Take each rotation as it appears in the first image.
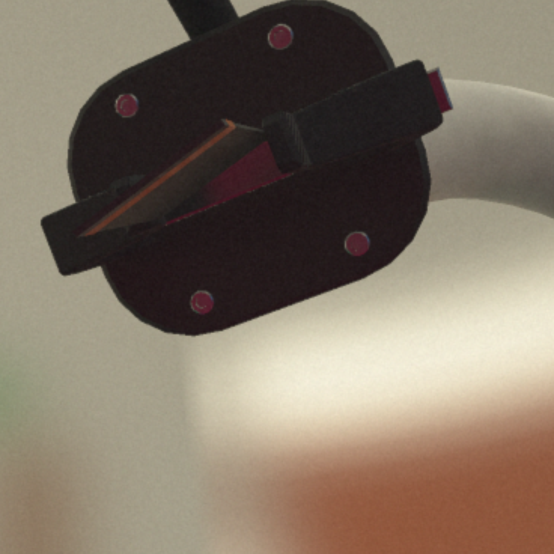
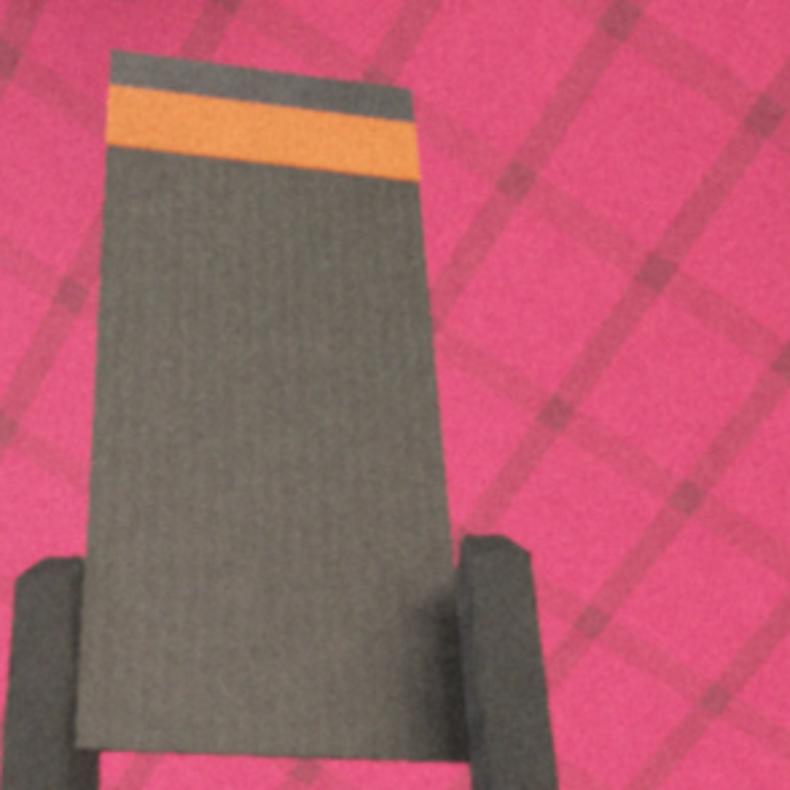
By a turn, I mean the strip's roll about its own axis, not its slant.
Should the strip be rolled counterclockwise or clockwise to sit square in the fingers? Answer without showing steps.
clockwise
